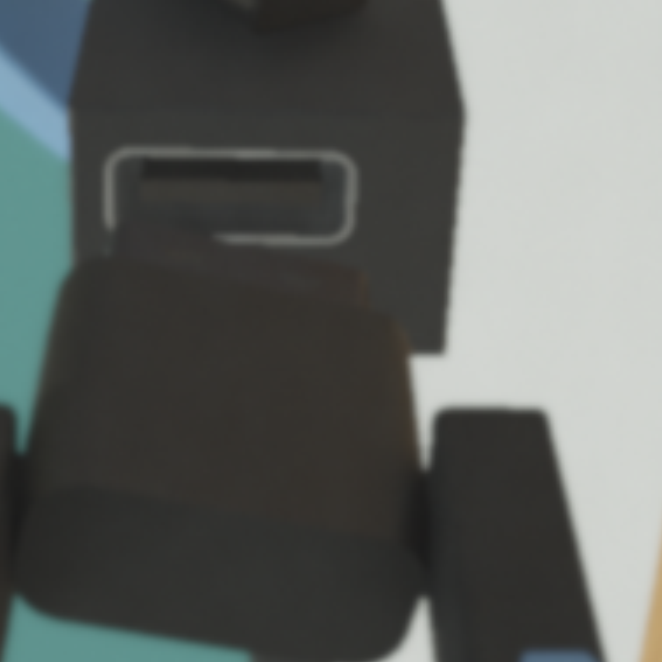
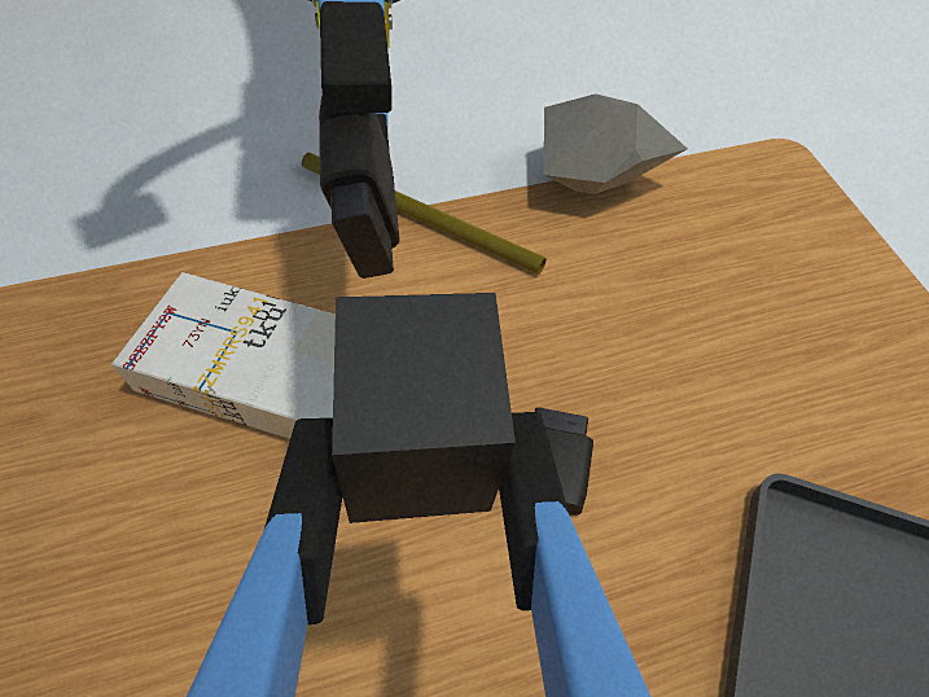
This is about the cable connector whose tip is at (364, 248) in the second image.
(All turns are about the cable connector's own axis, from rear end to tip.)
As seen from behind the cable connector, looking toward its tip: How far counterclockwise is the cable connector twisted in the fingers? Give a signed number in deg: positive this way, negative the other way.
-13
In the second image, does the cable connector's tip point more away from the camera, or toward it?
toward
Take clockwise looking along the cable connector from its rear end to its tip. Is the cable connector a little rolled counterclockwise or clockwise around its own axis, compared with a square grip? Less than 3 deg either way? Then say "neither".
clockwise
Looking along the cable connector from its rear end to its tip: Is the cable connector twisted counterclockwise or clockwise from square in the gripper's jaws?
clockwise
